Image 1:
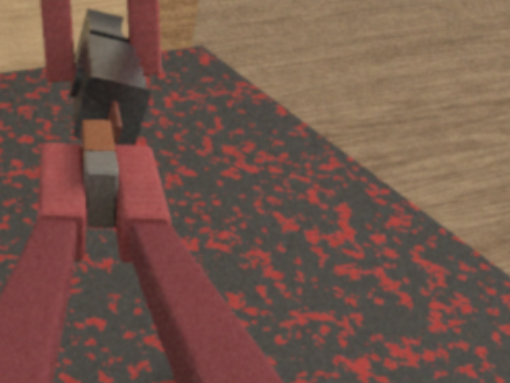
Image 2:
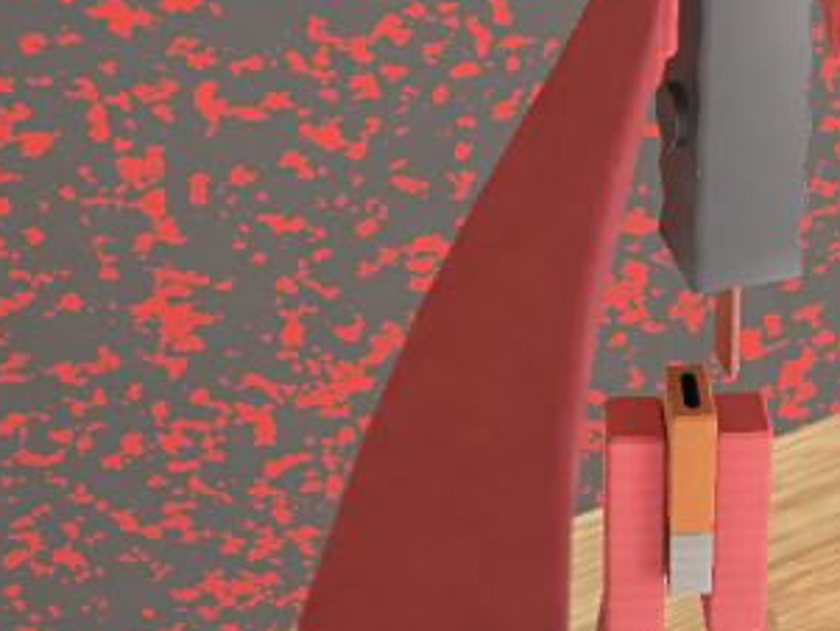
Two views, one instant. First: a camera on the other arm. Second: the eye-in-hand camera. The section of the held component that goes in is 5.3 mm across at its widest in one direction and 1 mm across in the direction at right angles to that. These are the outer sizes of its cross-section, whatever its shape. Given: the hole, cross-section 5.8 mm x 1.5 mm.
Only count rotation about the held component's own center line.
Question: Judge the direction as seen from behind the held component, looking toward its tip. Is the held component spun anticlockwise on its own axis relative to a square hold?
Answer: Yes
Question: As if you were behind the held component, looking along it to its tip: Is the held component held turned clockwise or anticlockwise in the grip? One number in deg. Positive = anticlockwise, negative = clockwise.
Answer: 18
